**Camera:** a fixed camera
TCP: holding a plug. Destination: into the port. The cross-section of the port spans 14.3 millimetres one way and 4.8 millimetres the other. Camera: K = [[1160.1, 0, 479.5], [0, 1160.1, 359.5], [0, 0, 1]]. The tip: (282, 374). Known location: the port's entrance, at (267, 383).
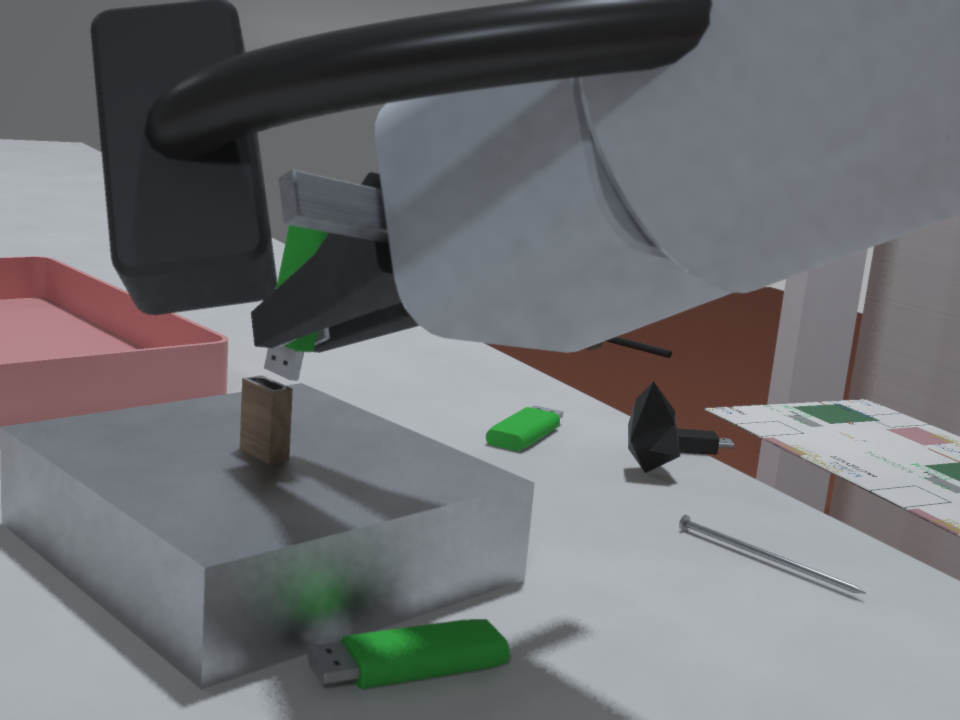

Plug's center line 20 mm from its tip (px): (296, 308)
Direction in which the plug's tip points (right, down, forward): [-0.22, 0.97, 0.12]
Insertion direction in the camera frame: [-0.08, 0.97, 0.24]
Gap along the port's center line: 4 mm
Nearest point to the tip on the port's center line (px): (267, 371)
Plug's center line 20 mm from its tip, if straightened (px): (285, 308)
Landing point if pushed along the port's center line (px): (282, 387)
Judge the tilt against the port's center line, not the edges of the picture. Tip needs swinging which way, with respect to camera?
Away from the camera.
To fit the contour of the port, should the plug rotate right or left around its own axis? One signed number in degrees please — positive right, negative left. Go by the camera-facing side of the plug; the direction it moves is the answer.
0
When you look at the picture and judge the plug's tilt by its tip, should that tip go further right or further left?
The tip should go further right.
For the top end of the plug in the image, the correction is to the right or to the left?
left
